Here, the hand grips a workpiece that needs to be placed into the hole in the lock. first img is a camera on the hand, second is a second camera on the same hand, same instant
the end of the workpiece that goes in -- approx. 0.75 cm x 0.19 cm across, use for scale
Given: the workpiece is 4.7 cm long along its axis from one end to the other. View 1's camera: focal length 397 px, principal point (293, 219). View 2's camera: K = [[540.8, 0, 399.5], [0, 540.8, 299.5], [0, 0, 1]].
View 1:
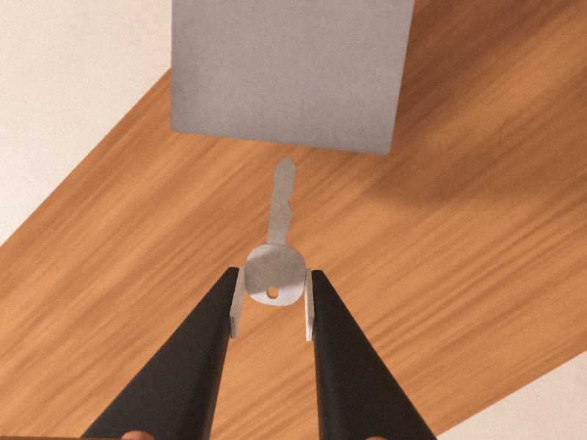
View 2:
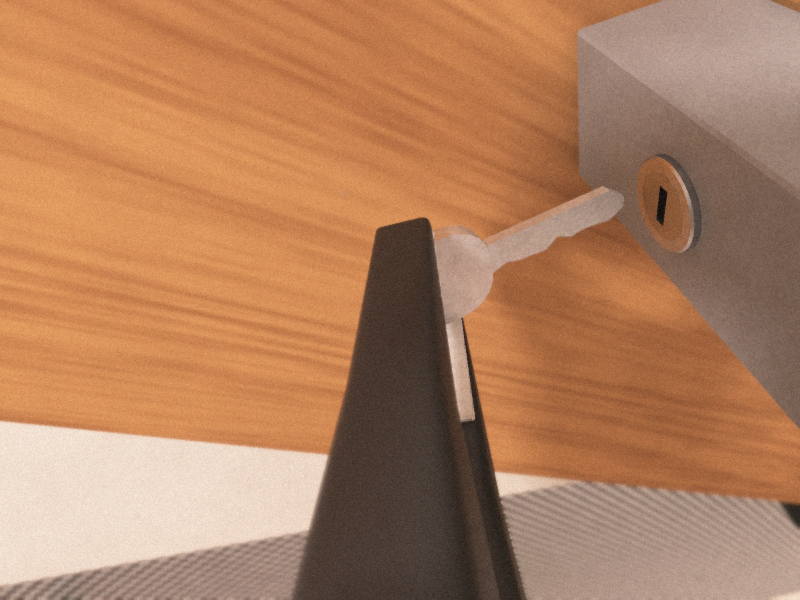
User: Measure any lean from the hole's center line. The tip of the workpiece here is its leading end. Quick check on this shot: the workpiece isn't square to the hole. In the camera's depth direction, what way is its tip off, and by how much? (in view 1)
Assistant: Away from the camera, 9°
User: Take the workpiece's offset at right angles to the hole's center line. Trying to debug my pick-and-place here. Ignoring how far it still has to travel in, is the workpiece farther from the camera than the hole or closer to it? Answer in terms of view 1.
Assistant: Farther
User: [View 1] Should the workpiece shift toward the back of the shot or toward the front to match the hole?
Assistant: Toward the front
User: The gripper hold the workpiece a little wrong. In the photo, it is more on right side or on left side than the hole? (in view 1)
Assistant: Left side
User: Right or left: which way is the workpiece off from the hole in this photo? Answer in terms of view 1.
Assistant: It's off to the left.
